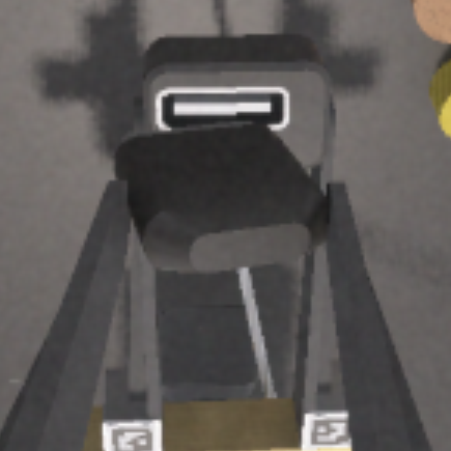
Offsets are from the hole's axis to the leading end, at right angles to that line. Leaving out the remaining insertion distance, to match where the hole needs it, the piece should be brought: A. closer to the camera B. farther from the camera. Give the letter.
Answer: B
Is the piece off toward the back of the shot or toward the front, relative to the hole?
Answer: Toward the front
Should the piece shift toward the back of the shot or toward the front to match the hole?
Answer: Toward the back
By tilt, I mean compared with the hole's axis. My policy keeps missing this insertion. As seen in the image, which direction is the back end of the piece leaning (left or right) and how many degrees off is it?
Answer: Right, 12 degrees
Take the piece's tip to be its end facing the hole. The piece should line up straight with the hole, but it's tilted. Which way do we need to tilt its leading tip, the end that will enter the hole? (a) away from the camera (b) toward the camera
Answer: a
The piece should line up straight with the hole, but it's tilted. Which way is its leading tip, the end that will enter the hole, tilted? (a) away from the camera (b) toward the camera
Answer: b
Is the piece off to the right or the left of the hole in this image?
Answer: The left
